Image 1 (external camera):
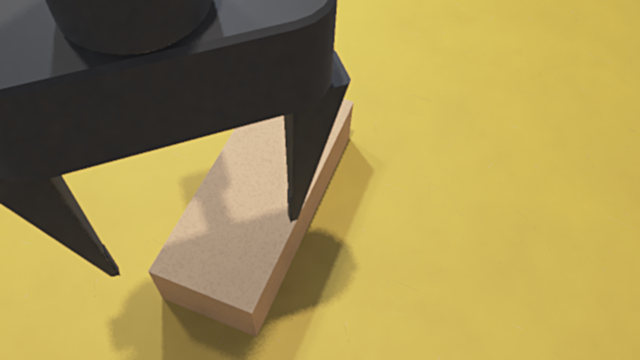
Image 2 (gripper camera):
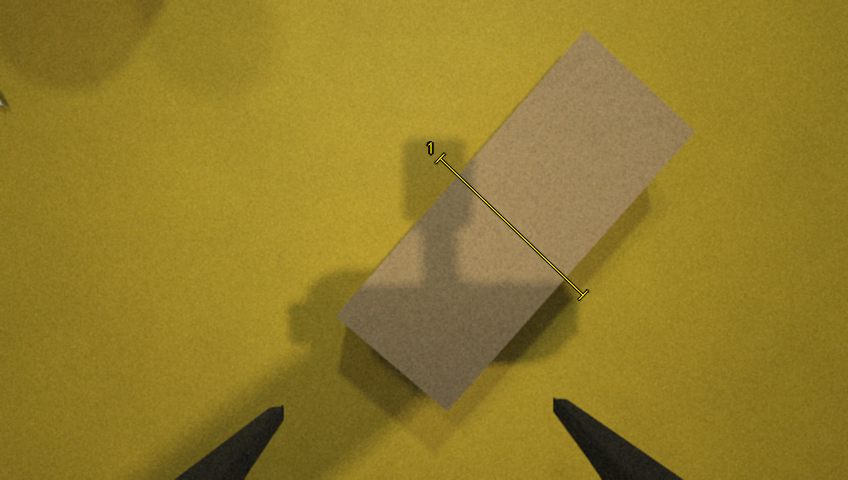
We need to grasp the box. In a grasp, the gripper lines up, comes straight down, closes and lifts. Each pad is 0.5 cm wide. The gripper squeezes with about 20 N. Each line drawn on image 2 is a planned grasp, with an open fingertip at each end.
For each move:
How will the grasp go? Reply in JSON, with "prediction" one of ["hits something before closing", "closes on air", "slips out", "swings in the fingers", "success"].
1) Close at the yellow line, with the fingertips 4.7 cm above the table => {"prediction": "closes on air"}
